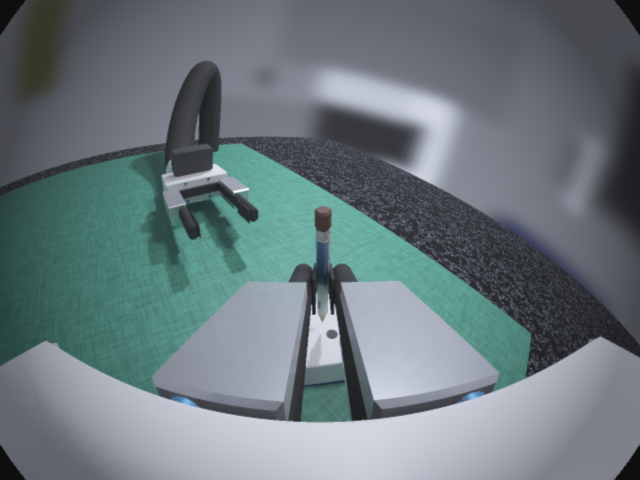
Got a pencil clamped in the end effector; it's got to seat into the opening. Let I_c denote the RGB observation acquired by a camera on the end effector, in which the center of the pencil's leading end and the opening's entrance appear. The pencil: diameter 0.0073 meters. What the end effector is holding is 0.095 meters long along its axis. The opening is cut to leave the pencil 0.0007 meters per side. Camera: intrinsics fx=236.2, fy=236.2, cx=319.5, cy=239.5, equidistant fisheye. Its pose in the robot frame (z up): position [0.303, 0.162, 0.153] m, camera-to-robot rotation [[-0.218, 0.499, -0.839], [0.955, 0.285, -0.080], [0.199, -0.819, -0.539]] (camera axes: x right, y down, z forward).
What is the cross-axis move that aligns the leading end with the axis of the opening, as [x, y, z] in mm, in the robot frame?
[3.8, 8.5, 0.7]

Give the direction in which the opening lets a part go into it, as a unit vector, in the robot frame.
[-0.05, 0.11, -0.99]

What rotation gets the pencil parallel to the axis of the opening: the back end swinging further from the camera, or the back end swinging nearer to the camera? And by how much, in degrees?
8 degrees further

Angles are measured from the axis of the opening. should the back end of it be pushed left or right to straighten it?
right

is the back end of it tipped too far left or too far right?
left

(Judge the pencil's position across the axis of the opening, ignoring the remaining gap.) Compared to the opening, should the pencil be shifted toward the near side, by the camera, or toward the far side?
Toward the near side, 4.2 mm.

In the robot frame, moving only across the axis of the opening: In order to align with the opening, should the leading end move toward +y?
yes

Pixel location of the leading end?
(322, 322)

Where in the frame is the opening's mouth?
(331, 334)

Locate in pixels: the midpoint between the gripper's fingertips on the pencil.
(322, 277)

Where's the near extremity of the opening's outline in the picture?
(331, 339)

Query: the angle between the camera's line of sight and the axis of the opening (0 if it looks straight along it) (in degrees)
33

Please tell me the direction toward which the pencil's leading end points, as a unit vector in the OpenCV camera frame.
[0.00, 0.75, 0.67]

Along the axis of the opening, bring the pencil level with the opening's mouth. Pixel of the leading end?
(321, 327)

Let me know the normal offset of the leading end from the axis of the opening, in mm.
9.3
